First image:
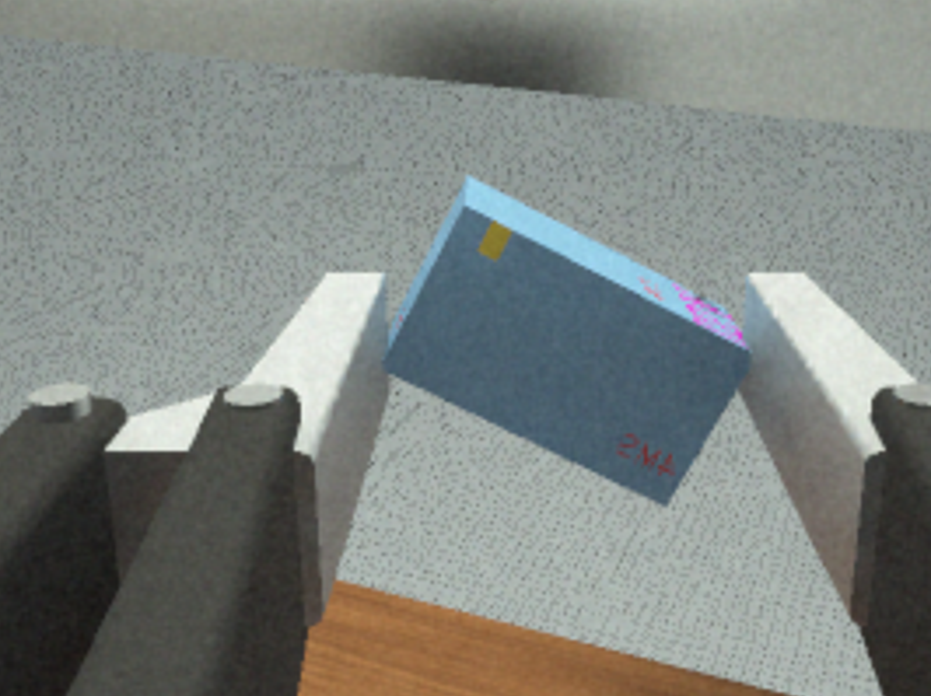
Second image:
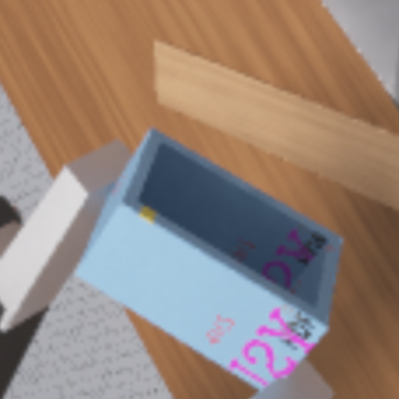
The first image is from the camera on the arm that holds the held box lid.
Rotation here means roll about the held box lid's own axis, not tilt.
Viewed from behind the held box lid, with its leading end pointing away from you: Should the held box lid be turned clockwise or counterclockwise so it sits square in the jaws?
counterclockwise
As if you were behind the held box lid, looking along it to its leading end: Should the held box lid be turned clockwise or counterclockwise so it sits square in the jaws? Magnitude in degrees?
counterclockwise, 28 deg
